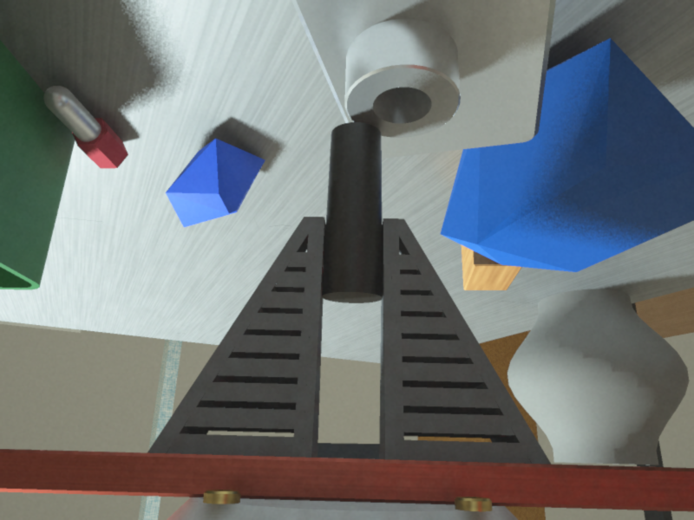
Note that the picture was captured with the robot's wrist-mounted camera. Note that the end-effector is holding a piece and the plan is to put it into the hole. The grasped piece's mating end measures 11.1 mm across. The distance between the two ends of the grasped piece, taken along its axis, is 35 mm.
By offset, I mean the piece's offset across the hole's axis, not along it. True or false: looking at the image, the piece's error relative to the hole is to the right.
False

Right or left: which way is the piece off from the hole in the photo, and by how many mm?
Left, 9.2 mm

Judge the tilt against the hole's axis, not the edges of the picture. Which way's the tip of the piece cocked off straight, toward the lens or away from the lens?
Toward

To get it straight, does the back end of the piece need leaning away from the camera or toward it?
Toward the camera

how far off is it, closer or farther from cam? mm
farther, 8.5 mm
